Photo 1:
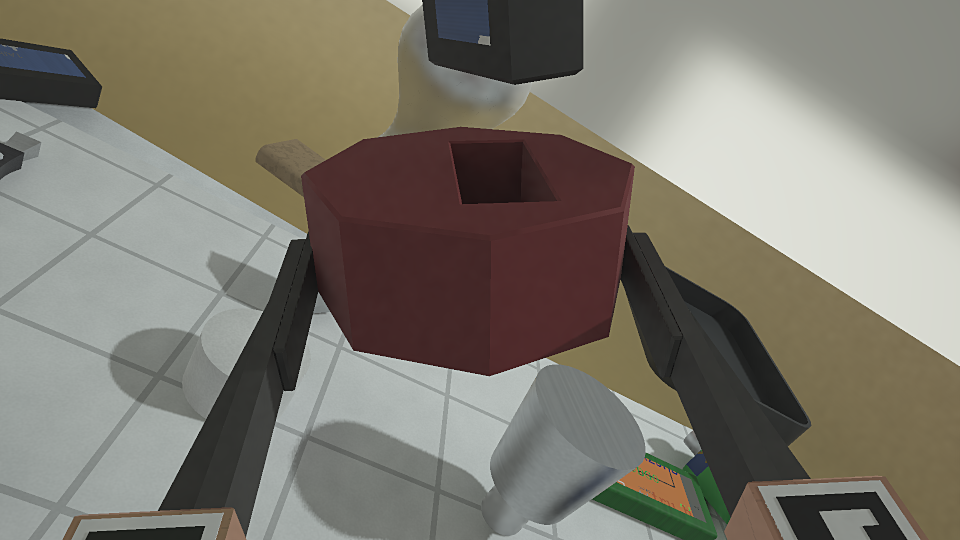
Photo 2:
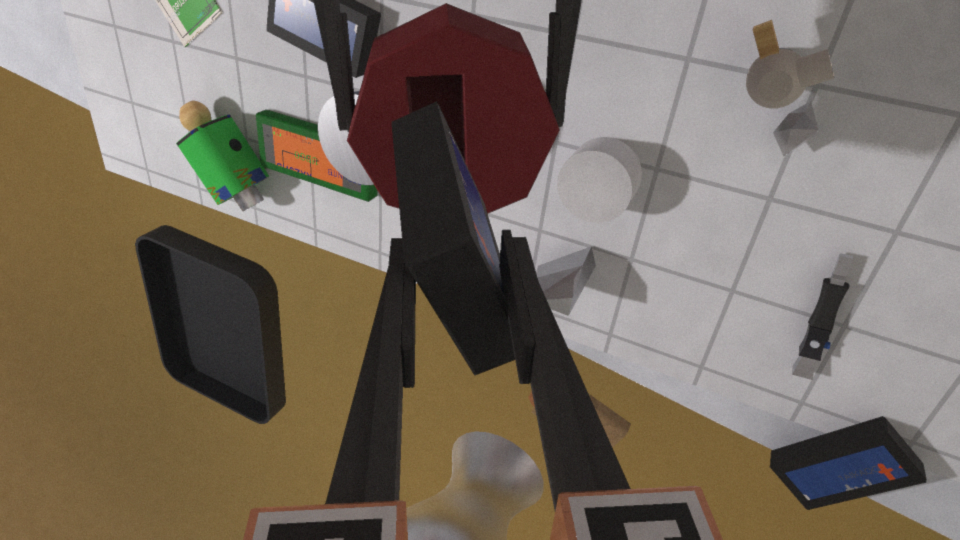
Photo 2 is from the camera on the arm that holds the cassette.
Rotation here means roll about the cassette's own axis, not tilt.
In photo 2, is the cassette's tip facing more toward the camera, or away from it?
Away
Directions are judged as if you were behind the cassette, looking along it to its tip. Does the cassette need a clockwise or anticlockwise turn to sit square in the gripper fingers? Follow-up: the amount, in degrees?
Clockwise, 24°
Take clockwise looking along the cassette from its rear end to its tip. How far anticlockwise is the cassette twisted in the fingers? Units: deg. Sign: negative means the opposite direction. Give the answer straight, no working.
24
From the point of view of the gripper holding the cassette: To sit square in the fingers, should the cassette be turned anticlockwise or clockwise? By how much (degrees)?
Clockwise, 24°
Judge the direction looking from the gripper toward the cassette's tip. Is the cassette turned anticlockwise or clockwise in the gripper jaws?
Anticlockwise
